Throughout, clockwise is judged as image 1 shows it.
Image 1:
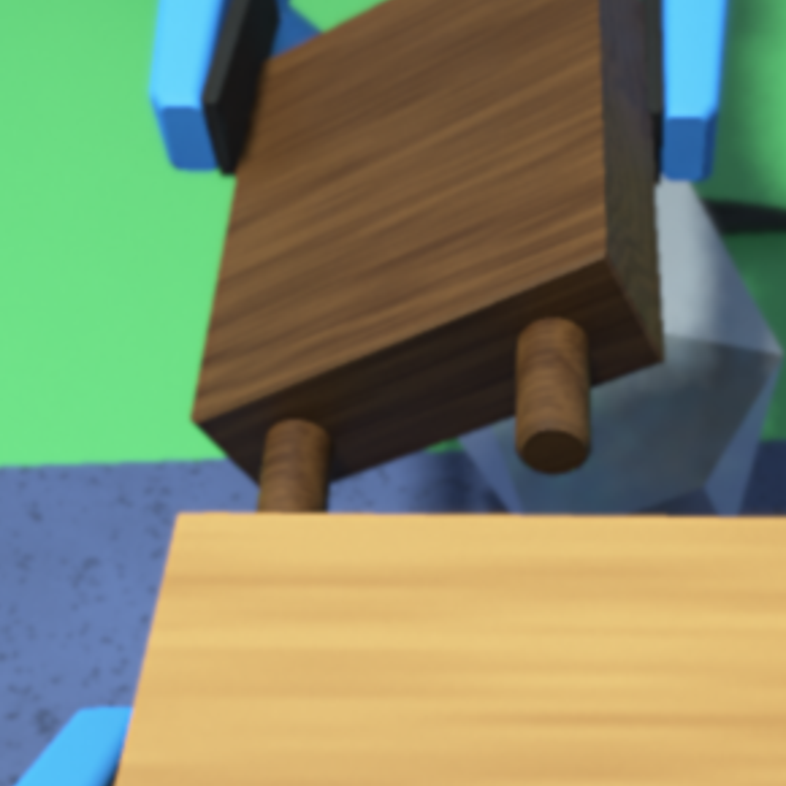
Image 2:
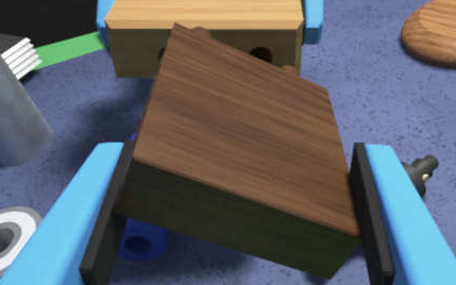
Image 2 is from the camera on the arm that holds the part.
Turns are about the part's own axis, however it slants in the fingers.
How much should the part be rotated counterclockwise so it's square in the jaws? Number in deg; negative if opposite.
-25
